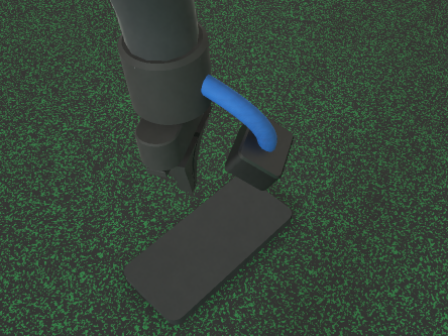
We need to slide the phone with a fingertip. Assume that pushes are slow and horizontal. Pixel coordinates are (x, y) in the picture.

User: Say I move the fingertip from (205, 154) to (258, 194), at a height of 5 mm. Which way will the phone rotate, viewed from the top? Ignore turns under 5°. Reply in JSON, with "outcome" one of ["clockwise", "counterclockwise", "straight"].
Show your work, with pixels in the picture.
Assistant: In the picture, it goes mostly right.
The center of mass is at (211, 243).
The push's line passes above the center of mass.
Pushing right, above the center of mass, turns it clockwise.
Answer: {"outcome": "clockwise"}
